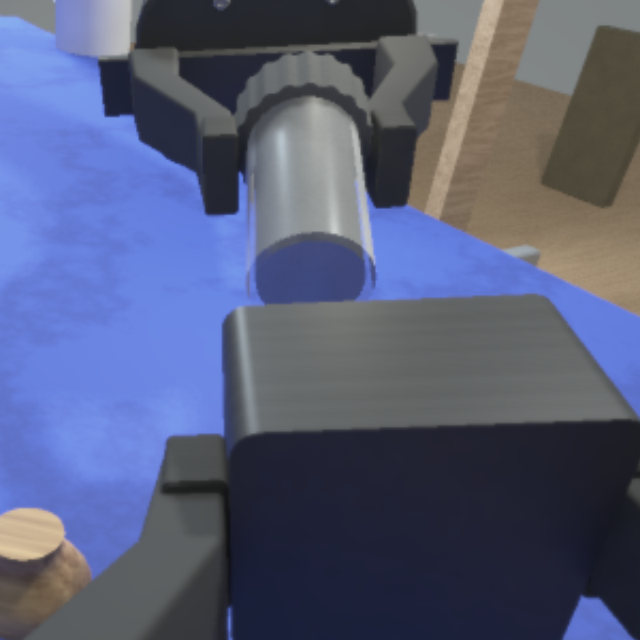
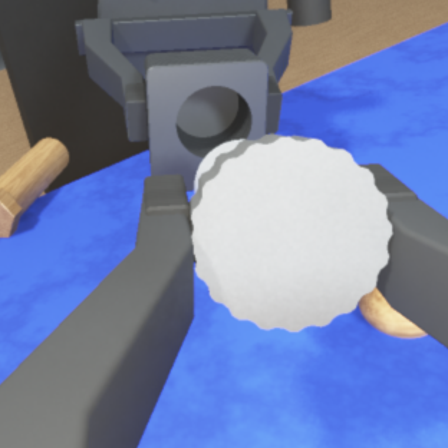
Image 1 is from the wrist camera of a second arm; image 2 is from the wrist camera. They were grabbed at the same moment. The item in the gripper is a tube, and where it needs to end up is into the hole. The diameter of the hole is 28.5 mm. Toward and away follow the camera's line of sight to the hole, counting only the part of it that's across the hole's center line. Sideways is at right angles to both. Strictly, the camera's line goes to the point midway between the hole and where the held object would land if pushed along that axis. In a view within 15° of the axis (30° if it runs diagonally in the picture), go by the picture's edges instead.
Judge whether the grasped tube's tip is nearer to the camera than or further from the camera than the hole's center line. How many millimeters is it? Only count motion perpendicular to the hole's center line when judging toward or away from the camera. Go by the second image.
Further, 2.5 mm
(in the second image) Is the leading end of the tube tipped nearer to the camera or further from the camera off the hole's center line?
Further
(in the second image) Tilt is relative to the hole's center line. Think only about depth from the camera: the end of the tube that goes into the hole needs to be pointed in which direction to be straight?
Toward the camera
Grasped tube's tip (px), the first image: [310, 287]
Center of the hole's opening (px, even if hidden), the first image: [354, 432]
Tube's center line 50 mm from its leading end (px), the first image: [302, 142]
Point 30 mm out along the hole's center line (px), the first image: [327, 331]
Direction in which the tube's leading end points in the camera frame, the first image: [-0.05, 0.83, -0.55]
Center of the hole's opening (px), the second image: [214, 123]
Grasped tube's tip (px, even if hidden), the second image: [241, 186]
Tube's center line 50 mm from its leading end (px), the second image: [277, 224]
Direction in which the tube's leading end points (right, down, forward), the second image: [0.05, -0.14, 0.99]
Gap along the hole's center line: 52.3 mm
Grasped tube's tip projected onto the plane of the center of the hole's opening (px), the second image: [214, 130]
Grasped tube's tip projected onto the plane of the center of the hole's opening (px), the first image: [351, 446]
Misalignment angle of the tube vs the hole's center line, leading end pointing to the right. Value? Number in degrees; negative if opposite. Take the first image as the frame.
-7.8
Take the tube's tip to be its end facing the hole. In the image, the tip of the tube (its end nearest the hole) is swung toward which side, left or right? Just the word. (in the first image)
left
